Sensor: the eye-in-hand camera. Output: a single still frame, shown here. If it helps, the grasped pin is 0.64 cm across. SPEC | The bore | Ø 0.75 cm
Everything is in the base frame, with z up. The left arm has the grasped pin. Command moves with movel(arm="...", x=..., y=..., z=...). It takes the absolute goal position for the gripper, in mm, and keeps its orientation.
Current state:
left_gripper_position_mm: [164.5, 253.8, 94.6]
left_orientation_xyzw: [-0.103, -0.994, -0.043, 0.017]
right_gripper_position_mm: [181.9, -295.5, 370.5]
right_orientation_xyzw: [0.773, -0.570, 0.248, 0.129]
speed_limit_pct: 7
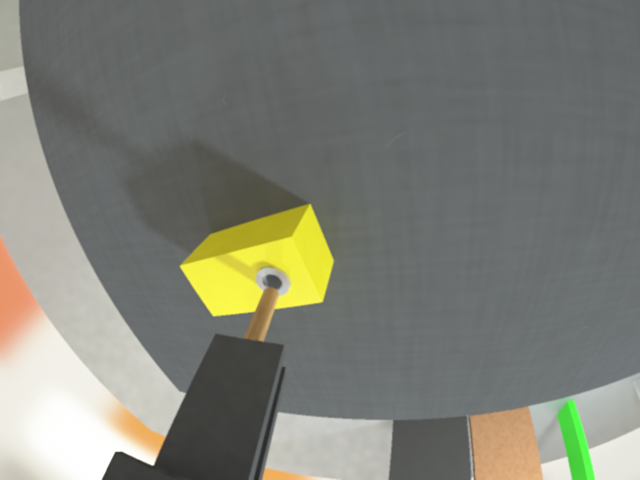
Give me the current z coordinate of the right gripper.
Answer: 370.5 mm
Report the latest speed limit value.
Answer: 7%
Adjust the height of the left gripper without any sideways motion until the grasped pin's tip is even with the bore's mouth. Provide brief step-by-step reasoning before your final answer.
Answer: Now at [164.5, 253.8, 94.6]
Move by [0.0, 0.0, -2.2]
x: 164.5 + 0.0 = 164.5
y: 253.8 + 0.0 = 253.8
z: 94.6 - 2.2 = 92.4
=> movel(arm="left", x=164.5, y=253.8, z=92.4)
